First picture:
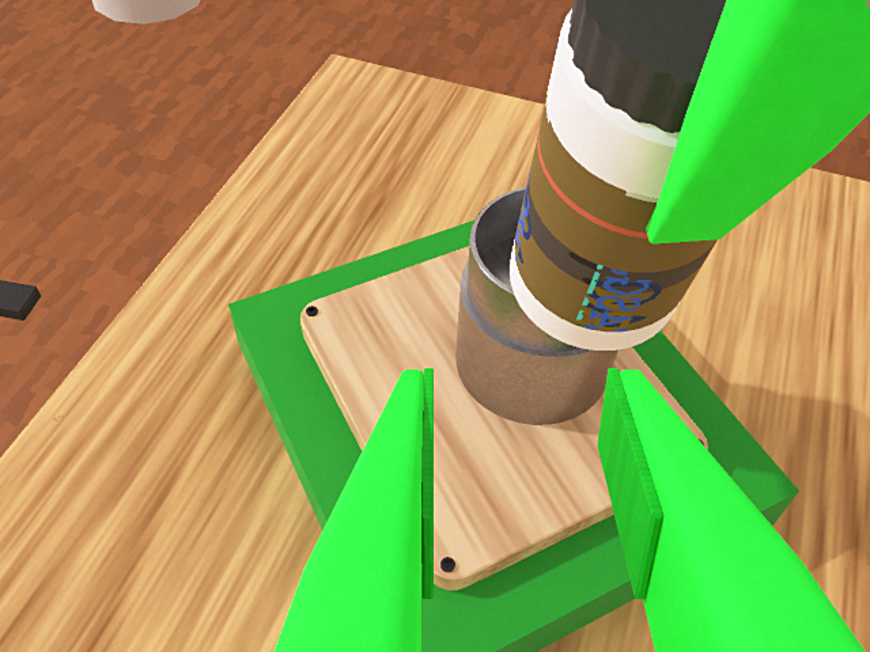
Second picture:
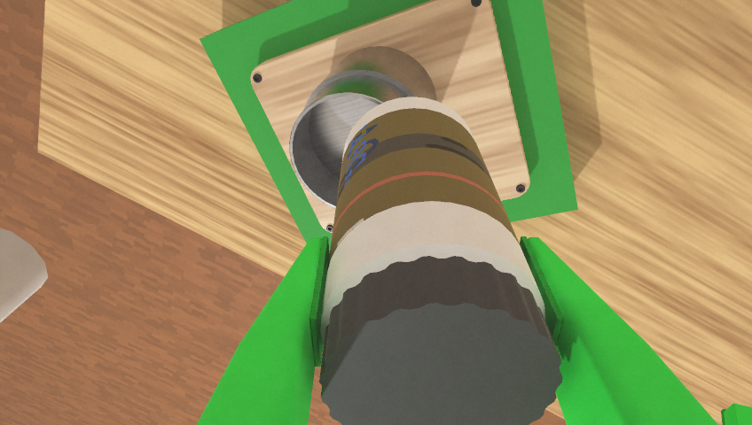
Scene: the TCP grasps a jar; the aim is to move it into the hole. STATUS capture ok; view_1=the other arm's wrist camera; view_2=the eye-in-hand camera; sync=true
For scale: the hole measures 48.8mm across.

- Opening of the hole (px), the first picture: (555, 240)
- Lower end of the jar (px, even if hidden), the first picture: (592, 278)
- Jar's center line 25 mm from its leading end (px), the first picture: (613, 226)
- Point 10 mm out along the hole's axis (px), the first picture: (559, 216)
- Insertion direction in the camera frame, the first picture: [-0.02, 0.63, 0.78]
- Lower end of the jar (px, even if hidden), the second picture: (409, 158)
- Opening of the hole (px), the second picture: (352, 158)
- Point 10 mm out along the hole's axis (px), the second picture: (346, 170)
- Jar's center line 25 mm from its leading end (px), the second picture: (413, 194)
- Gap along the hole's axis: 7 mm
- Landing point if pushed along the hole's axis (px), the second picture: (411, 150)
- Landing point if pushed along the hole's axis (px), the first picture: (588, 294)

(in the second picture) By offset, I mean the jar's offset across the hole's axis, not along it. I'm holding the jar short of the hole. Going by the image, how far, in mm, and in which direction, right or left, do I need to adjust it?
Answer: 19 mm, left

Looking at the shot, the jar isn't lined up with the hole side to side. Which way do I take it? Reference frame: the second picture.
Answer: Left

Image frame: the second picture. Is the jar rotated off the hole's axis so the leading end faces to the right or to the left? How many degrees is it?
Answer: 10.0° left

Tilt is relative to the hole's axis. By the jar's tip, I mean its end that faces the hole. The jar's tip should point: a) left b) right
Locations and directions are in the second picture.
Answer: b

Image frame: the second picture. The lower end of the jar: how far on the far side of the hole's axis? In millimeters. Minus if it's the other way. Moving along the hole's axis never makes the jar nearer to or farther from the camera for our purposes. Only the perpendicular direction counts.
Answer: -12

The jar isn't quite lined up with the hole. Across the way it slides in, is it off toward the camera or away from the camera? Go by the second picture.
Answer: toward

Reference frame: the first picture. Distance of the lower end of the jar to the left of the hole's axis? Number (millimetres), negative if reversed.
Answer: -13

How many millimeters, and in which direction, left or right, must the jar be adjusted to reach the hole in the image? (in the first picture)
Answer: 13 mm, left

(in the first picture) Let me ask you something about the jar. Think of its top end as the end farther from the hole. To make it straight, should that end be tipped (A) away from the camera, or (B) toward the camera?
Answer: A

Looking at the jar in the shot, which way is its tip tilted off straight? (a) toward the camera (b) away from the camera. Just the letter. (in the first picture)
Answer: b
